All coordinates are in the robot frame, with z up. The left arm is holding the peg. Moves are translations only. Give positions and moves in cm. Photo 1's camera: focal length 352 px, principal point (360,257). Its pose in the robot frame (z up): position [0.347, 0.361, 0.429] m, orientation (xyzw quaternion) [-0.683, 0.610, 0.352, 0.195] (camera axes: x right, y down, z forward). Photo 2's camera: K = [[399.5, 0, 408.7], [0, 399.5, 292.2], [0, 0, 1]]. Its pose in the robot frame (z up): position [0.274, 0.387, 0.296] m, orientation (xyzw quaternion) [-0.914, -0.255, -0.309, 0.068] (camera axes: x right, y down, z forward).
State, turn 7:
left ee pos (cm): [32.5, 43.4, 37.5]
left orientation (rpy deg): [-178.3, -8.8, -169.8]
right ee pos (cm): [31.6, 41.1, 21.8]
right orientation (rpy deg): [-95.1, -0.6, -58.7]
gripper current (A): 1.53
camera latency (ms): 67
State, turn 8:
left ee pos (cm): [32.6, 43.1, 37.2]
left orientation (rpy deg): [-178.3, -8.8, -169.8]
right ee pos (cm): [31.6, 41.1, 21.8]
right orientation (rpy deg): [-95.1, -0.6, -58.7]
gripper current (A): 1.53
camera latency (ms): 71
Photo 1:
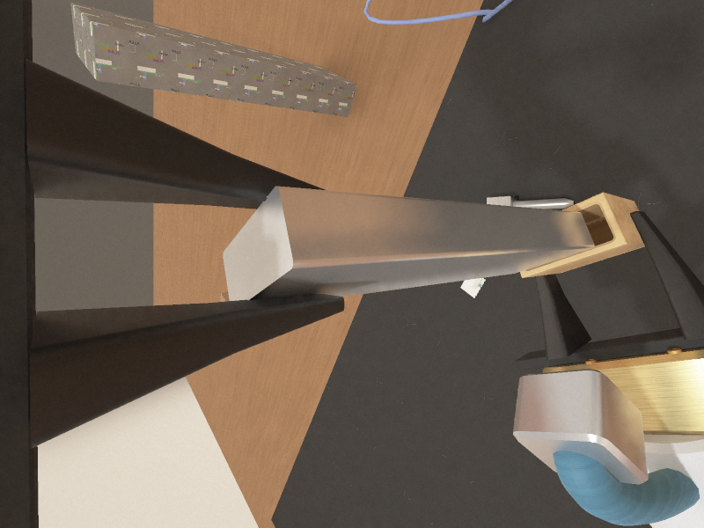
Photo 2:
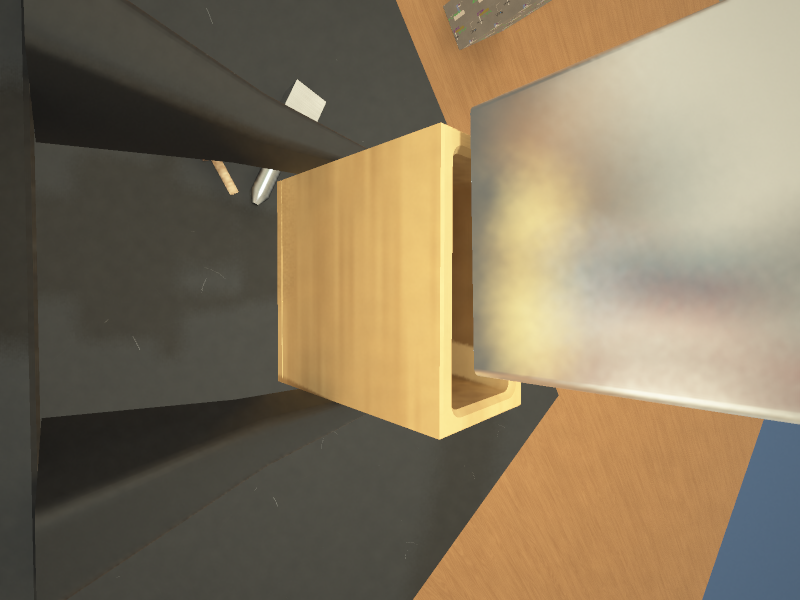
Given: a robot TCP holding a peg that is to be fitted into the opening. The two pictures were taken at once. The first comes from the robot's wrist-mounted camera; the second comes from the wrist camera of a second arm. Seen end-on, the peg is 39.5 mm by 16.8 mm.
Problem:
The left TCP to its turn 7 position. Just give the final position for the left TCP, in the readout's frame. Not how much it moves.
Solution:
[32.5, 43.4, 37.5]
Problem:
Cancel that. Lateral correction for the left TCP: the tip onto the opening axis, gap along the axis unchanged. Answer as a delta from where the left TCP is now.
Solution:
[0.4, -0.5, 0.0]
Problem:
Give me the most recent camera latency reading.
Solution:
71 ms
